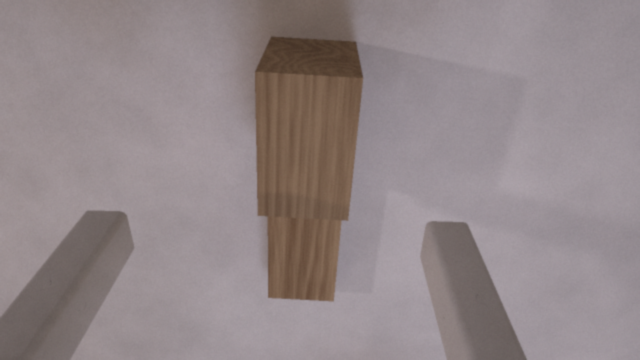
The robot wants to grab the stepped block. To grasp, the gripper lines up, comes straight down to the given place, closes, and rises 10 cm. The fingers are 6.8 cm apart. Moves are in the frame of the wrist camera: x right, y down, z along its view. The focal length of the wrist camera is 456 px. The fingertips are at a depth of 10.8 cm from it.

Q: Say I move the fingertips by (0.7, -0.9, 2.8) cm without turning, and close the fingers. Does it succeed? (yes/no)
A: yes

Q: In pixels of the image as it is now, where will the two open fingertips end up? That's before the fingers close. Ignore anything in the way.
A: (196, 187) and (424, 194)

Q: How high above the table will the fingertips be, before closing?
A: 3.0 cm
